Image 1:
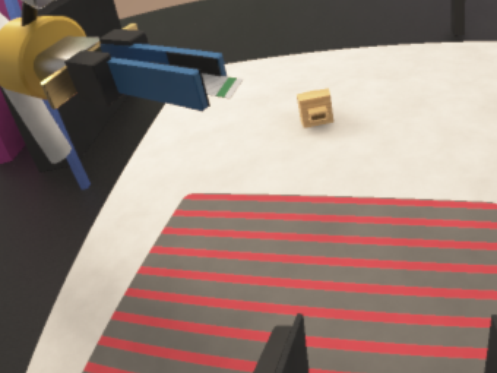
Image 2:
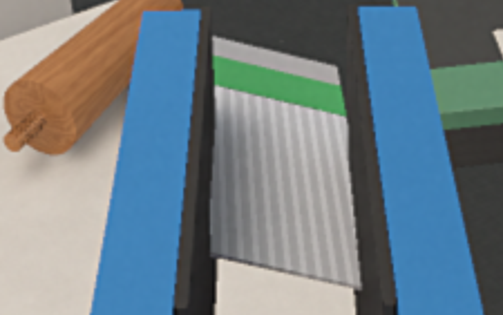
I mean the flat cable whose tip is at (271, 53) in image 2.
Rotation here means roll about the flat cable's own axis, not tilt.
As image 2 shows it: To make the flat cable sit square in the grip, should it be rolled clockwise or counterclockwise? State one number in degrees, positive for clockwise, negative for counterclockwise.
-17.8
